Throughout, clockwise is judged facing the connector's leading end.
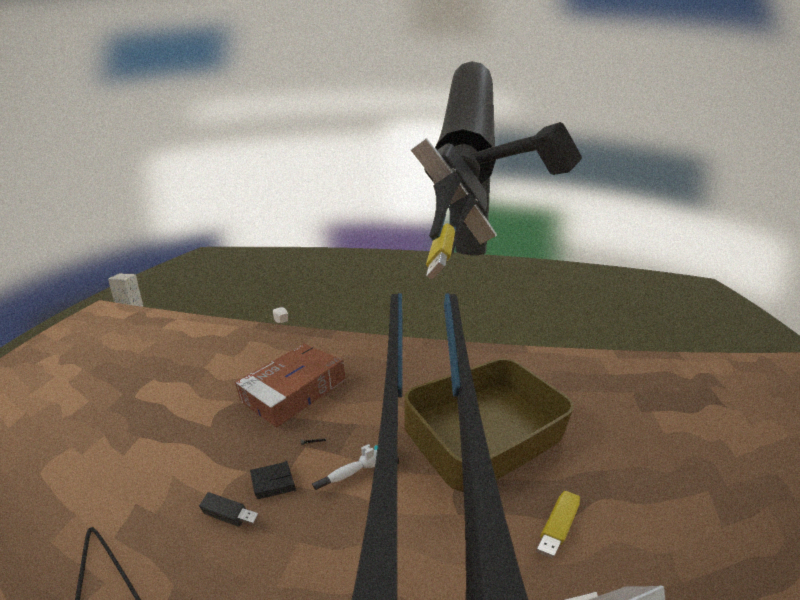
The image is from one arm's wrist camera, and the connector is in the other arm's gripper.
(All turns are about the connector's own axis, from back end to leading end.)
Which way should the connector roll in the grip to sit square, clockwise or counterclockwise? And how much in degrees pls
clockwise, 18°
